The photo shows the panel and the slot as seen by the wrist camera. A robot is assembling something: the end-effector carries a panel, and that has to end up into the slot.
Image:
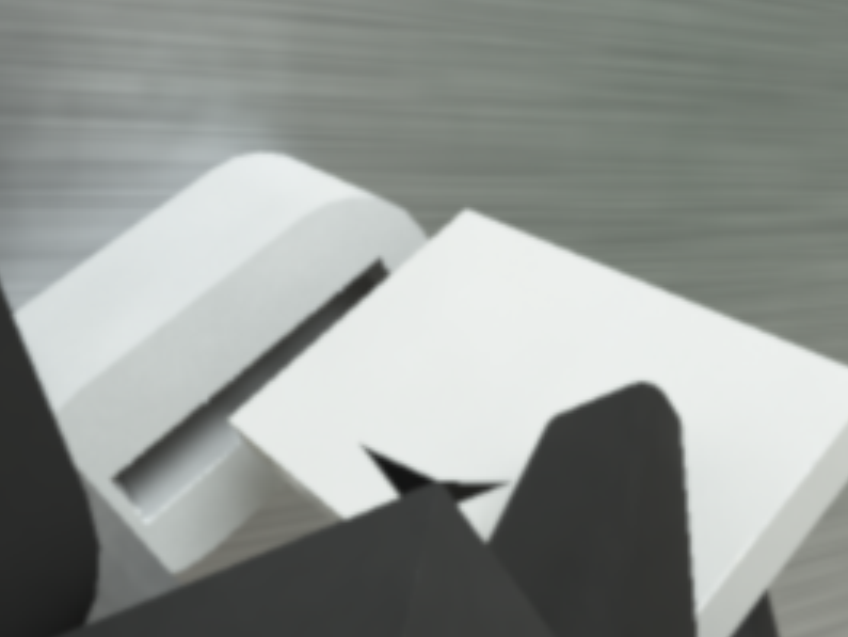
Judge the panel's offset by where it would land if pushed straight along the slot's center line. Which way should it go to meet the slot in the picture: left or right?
Left
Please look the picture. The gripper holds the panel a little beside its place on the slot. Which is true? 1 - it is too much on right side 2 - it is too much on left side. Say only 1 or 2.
1
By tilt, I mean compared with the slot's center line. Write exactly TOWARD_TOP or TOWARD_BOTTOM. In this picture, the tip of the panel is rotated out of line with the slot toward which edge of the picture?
TOWARD_TOP
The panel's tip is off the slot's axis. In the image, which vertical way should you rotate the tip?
Down
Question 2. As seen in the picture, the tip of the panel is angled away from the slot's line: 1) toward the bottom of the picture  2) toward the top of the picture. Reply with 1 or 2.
2
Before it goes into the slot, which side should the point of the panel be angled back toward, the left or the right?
It should be angled back toward the right.
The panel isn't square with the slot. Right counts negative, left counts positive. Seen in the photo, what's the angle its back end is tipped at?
-5°
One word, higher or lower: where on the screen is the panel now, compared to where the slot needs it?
higher
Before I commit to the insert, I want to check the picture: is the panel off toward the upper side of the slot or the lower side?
It's off toward the upper side in the picture.
